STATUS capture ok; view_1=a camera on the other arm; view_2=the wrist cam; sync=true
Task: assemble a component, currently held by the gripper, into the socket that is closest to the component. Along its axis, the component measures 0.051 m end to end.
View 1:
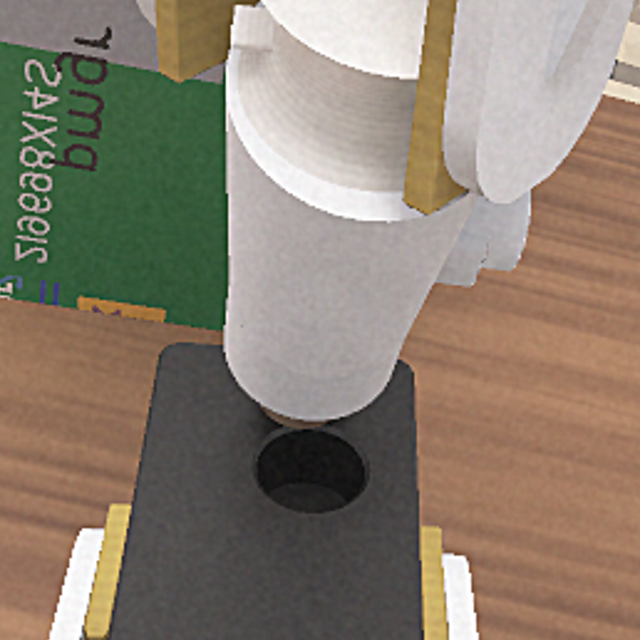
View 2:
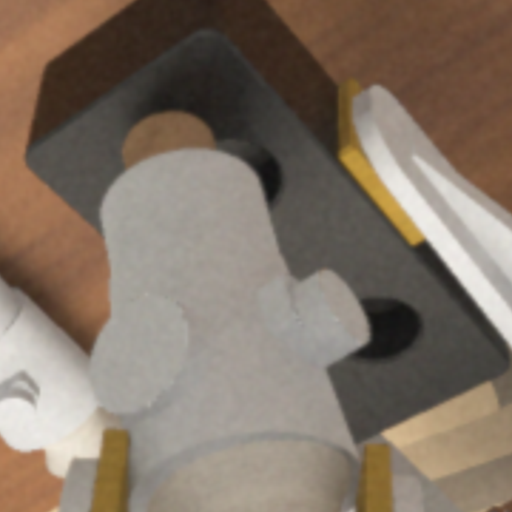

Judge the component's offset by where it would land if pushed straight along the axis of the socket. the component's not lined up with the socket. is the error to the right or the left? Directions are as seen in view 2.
to the left
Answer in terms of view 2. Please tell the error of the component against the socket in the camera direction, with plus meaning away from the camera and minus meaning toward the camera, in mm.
-5.4 mm
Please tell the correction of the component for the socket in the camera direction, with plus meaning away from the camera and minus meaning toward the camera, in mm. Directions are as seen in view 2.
+5.4 mm
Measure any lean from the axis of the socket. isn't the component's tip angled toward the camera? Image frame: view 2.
yes
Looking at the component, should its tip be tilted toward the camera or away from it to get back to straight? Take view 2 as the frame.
away
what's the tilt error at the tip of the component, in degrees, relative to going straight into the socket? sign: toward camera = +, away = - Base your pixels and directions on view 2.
+9°
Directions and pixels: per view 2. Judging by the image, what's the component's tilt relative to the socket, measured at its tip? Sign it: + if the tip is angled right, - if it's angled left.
-13°
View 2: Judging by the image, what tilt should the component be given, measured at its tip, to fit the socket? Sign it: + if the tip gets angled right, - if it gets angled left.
13°
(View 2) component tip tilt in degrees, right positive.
-13
